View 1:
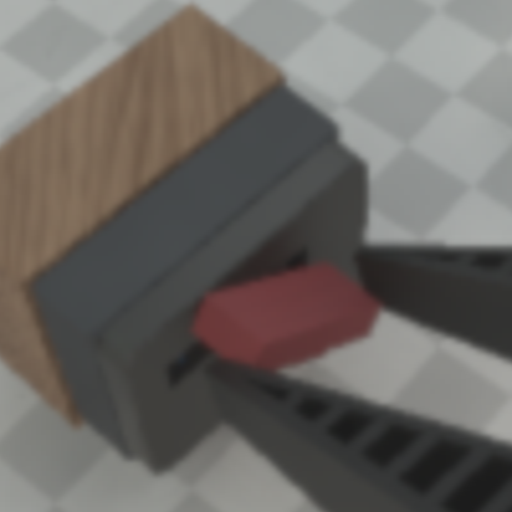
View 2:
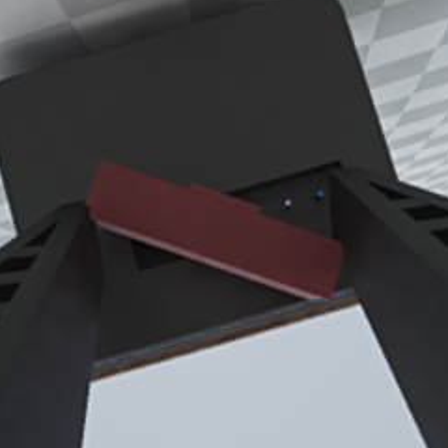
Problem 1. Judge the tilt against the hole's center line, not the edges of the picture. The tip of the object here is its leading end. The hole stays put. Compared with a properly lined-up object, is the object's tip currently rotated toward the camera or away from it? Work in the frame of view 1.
The tip is rotated 2.6° away from the camera.
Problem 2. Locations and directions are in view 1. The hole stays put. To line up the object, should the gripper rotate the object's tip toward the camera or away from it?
Rotate the tip 2.6° toward the camera.
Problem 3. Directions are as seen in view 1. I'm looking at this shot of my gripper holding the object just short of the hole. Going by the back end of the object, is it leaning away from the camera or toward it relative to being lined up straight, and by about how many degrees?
Toward the camera, 2.6°
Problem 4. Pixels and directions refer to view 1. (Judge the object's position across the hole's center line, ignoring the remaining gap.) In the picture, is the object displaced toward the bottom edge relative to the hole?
No
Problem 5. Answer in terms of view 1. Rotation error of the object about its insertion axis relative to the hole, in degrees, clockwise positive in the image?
+35.5
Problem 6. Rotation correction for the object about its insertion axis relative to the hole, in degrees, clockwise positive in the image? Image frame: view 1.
-35.5
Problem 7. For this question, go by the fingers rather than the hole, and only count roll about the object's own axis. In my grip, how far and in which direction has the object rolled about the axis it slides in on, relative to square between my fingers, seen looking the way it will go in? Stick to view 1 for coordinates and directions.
26.4° clockwise
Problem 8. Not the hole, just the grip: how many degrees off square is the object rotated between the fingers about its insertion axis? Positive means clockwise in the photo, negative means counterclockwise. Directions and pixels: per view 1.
26.4°
